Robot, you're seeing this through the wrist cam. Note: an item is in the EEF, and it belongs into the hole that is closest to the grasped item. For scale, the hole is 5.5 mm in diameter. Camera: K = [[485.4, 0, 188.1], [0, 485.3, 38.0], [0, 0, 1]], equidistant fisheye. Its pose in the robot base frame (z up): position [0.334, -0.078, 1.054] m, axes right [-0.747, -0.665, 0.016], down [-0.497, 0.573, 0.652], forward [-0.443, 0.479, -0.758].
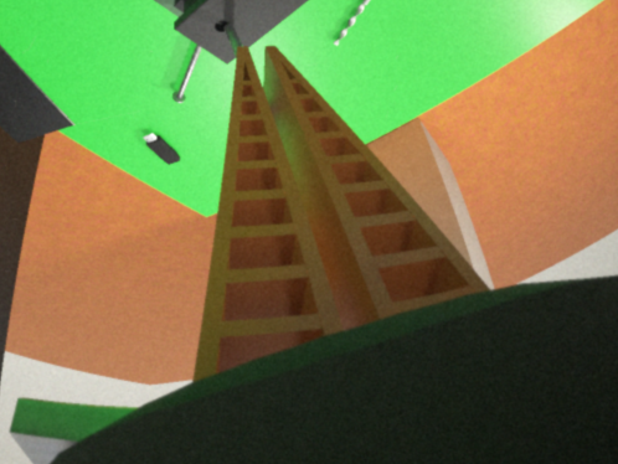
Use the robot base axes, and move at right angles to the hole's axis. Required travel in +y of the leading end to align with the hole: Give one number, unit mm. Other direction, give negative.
1.7

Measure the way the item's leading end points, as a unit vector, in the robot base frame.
[0.15, 0.13, -0.98]

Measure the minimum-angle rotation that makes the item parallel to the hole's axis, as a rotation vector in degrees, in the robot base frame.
[-8, 8, 0]

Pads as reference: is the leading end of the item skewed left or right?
left

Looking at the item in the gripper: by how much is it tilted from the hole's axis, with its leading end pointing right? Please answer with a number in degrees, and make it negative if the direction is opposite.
-11.2

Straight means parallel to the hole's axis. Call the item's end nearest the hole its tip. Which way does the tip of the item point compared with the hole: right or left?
Left
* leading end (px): (228, 27)
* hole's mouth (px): (221, 26)
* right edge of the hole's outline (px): (229, 25)
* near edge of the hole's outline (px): (221, 20)
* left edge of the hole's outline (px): (214, 27)
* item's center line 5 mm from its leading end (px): (232, 35)
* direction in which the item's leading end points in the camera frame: [-0.21, -0.64, 0.74]
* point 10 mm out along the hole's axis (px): (223, 44)

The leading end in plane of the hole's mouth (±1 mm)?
yes
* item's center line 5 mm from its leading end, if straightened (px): (229, 36)
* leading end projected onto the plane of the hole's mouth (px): (228, 26)
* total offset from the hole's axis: 2.5 mm
